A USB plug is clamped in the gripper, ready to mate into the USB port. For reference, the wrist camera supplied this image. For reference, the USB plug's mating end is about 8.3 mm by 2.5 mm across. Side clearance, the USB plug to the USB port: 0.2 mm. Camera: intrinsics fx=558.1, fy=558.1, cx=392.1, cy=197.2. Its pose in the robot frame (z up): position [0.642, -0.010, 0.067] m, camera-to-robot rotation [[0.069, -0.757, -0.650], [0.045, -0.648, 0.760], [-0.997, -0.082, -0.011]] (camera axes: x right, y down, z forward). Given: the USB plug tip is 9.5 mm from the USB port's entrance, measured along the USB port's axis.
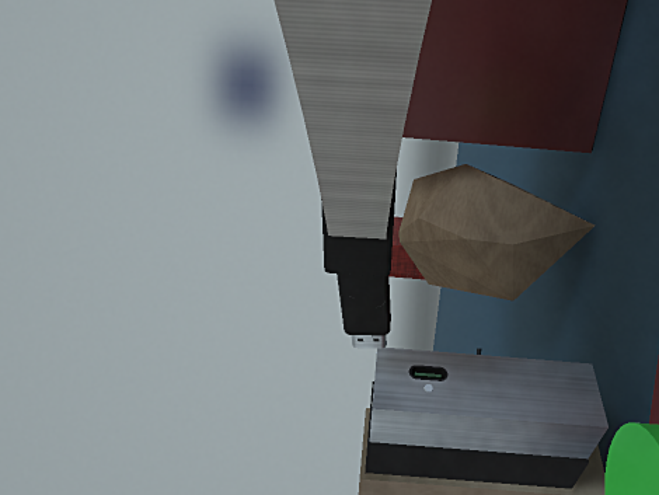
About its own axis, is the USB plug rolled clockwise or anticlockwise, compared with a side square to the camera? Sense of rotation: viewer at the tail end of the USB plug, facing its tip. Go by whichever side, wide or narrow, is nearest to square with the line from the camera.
clockwise
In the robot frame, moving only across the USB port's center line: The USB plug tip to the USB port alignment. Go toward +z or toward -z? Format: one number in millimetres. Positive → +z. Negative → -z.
-15.2
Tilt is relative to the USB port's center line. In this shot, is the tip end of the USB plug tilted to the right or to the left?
It's tilted to the right.
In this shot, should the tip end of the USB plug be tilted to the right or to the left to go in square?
It should be tilted to the left.
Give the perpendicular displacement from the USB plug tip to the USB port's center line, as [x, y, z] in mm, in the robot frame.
[0.0, -0.4, -15.2]
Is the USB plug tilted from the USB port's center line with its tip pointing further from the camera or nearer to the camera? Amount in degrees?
2.5° nearer
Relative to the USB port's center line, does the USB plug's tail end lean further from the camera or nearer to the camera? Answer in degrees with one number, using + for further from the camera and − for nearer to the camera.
+2.5
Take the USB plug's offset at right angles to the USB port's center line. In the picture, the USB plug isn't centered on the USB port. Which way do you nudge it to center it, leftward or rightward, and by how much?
Rightward, 15.2 mm
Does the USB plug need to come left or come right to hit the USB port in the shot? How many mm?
Right, 15.2 mm
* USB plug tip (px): (369, 344)
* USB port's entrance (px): (428, 373)
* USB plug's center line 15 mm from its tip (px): (365, 301)
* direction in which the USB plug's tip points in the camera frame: [0.03, 0.79, 0.61]
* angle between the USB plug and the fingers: 4.3°
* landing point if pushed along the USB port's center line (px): (367, 366)
